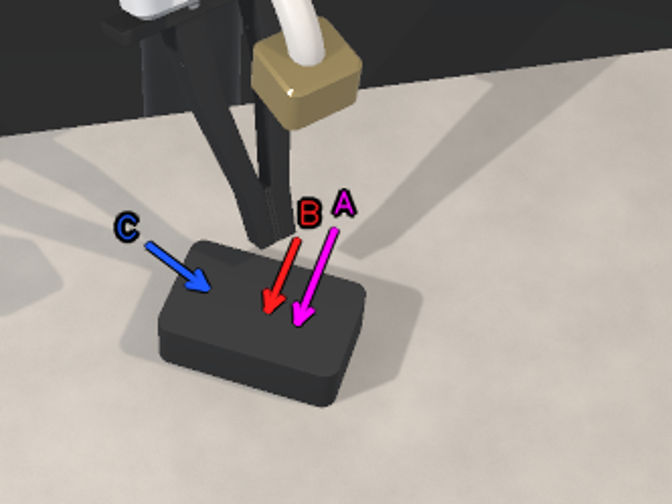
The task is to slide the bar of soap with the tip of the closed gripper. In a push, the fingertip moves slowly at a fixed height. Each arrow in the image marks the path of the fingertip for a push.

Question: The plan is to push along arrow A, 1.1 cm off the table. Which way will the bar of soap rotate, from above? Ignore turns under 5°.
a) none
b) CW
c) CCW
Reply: b
